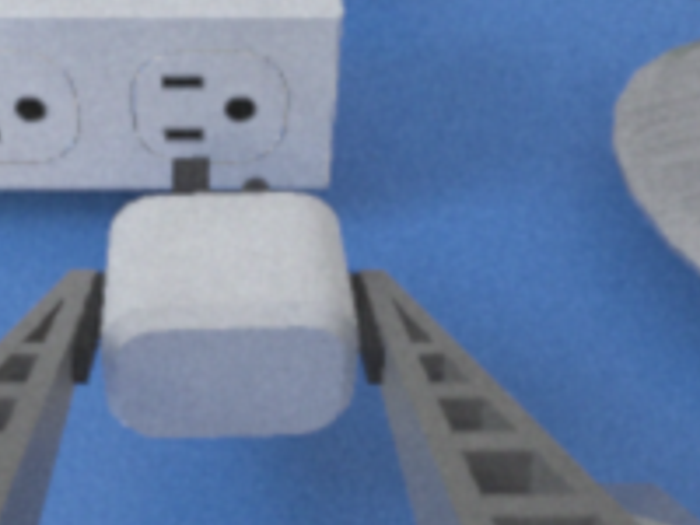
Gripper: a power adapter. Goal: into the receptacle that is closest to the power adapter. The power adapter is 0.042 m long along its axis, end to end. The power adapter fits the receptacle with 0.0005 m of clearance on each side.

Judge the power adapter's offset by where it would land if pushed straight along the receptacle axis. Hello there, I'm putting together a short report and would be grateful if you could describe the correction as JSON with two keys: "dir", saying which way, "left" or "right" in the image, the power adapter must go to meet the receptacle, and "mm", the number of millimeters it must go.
{"dir": "left", "mm": 2}
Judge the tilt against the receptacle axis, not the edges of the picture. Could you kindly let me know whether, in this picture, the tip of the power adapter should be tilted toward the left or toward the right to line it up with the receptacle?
The tip should be tilted toward the right.
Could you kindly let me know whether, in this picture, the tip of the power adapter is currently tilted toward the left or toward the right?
The tip is tilted toward the left.
